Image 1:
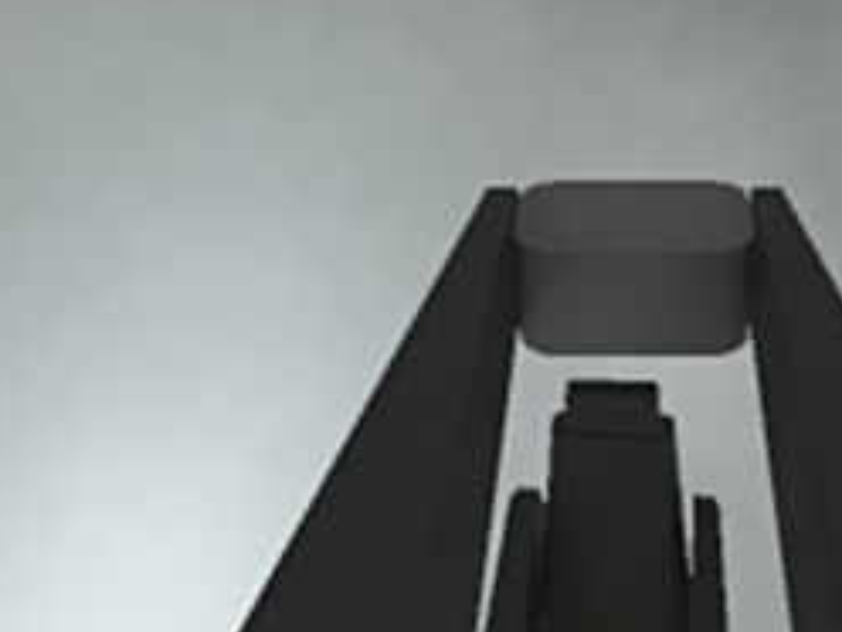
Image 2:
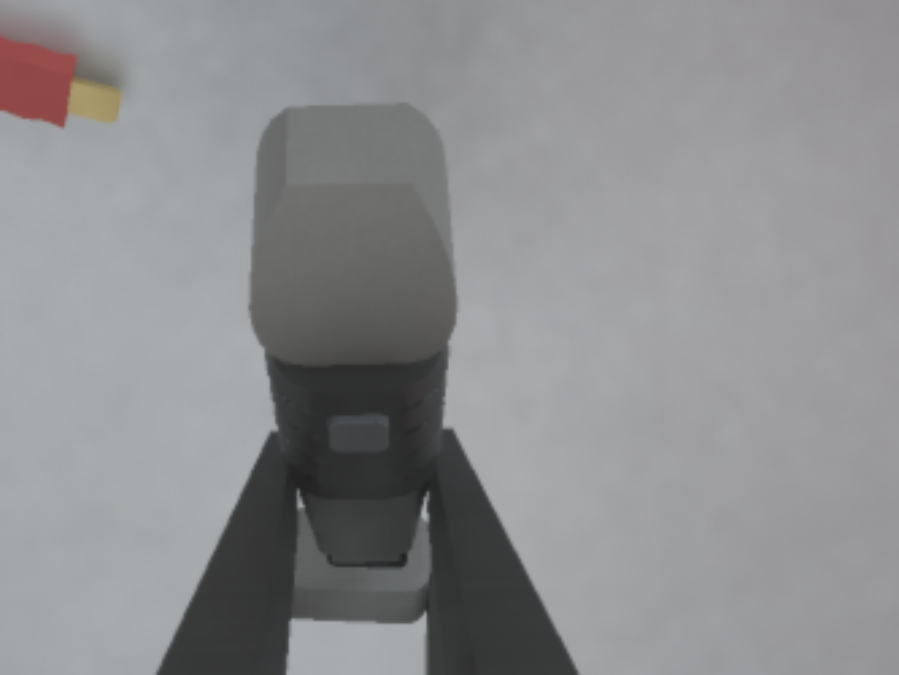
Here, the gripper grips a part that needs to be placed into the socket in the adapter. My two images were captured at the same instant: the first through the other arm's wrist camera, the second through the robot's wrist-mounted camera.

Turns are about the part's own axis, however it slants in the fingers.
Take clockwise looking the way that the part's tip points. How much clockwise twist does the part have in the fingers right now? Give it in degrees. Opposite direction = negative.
0

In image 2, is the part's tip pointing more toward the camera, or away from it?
away
